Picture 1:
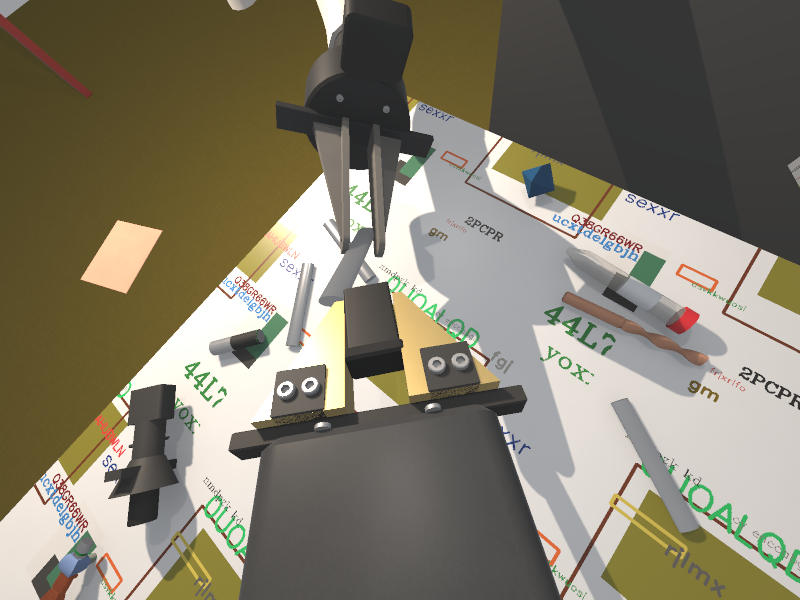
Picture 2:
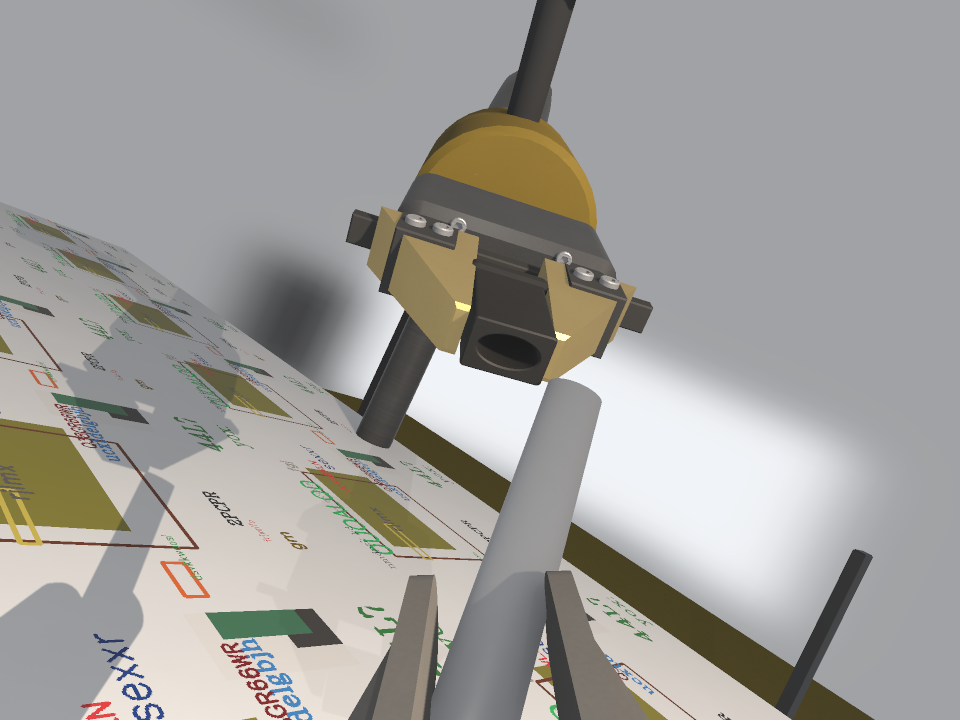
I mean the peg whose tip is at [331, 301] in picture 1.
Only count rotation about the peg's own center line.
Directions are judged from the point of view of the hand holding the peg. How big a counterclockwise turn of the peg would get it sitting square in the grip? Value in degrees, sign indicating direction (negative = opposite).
+17.9

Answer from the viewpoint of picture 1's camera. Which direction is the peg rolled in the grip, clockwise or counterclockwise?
counterclockwise

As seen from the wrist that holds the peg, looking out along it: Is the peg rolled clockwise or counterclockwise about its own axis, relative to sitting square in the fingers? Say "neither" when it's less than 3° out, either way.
clockwise
